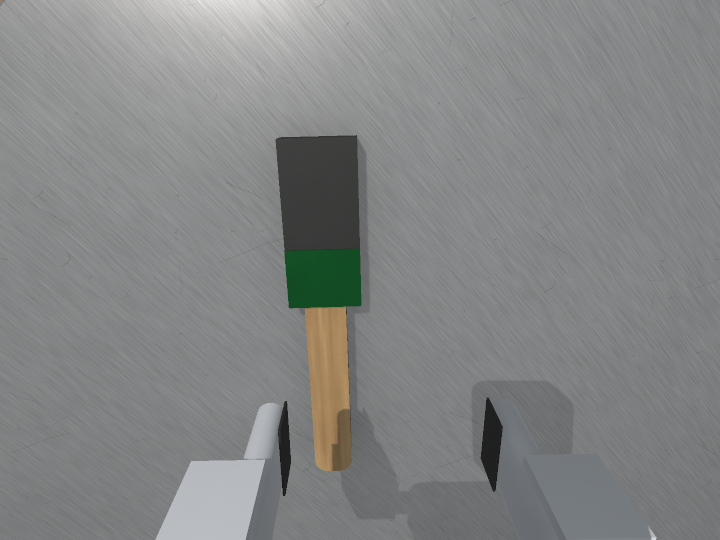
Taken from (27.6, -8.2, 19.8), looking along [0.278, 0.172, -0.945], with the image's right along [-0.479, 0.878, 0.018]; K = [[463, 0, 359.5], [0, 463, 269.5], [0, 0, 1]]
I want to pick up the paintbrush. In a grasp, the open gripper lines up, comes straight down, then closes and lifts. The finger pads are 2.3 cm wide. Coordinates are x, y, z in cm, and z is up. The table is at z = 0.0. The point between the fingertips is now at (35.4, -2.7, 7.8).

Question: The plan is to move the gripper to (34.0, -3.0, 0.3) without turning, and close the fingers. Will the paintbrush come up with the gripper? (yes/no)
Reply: no
